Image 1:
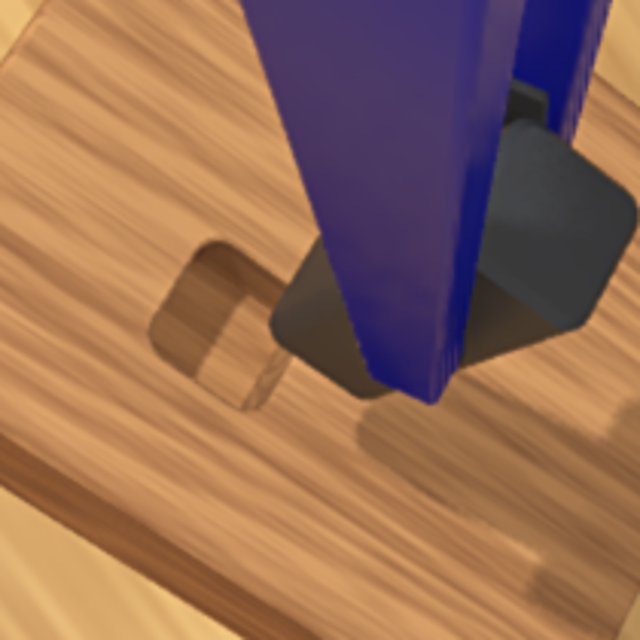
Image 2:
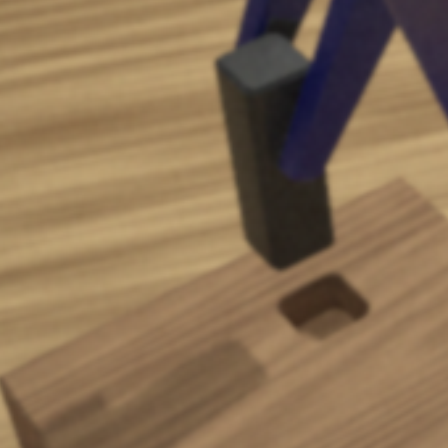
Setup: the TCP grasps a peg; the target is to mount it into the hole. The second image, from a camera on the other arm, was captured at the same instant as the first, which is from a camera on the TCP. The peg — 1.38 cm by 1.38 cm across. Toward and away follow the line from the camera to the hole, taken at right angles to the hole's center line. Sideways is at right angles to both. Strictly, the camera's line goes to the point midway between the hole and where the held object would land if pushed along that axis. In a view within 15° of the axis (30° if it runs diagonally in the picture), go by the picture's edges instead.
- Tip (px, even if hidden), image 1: (346, 316)
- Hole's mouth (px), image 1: (234, 324)
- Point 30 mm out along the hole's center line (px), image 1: (338, 270)
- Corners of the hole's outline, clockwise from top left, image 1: (212, 228), (324, 307), (257, 420), (141, 342)
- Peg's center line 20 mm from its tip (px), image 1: (430, 278)
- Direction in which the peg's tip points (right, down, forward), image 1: [-0.43, 0.14, 0.89]
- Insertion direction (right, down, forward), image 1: [-0.43, 0.14, 0.89]
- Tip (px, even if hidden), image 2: (290, 242)
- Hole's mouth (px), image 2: (323, 306)
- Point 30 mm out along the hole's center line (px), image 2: (308, 195)
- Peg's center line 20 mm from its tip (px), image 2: (278, 163)
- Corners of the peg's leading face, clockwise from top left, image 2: (246, 238), (300, 212), (334, 245), (279, 273)
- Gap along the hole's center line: 21.1 mm
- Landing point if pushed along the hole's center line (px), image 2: (301, 318)
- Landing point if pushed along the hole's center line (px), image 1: (273, 349)
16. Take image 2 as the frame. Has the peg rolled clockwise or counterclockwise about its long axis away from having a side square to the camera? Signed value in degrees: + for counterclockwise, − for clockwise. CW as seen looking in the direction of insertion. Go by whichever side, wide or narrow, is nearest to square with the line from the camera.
25.8
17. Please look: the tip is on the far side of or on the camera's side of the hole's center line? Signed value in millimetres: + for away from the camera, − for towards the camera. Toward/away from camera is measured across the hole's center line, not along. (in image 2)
-2.4
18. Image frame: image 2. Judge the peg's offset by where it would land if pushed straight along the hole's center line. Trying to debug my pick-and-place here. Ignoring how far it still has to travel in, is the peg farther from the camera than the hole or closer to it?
Closer
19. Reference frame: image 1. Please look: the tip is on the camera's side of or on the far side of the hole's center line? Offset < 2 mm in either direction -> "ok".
Far side
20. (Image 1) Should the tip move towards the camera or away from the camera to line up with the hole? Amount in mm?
2.8 mm towards
